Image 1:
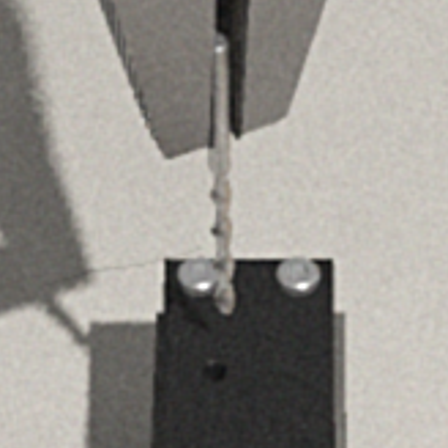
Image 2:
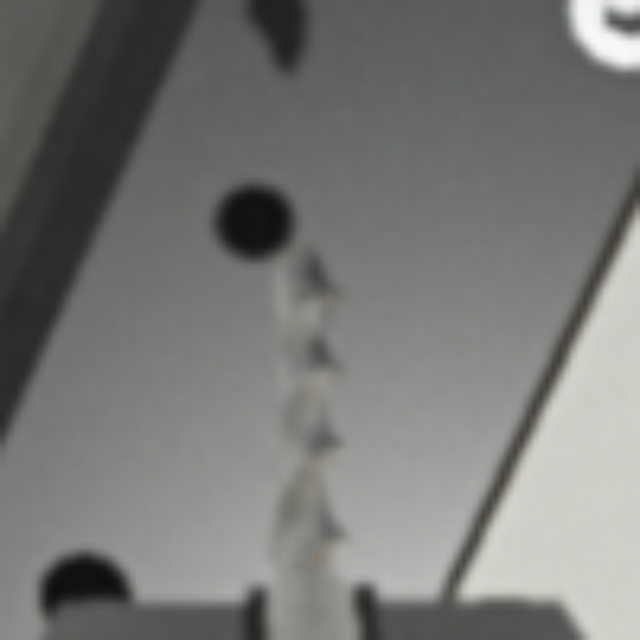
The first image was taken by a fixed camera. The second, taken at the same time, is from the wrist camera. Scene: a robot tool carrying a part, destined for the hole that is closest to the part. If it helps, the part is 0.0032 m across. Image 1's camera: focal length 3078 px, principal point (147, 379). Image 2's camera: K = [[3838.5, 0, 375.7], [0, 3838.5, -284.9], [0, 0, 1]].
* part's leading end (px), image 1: (223, 307)
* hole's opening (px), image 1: (214, 370)
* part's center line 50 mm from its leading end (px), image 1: (217, 77)
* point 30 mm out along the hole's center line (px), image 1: (209, 233)
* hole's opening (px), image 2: (254, 222)
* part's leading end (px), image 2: (308, 269)
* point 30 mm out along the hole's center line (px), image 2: (261, 462)
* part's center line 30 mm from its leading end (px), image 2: (310, 580)
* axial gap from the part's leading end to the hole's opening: 11 mm
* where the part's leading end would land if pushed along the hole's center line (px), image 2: (302, 189)
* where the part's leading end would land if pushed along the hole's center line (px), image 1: (225, 357)
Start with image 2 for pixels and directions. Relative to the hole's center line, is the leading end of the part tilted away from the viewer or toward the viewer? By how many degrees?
toward, 3°
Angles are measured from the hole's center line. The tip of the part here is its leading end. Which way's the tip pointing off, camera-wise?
Toward the camera.
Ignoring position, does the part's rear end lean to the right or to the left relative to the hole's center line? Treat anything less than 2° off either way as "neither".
neither
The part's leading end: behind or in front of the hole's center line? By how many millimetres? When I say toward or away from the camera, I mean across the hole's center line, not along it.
in front, 2 mm
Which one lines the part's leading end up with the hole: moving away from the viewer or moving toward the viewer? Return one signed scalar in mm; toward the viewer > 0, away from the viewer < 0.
-2
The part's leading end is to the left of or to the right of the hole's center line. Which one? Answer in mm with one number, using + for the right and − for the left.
2
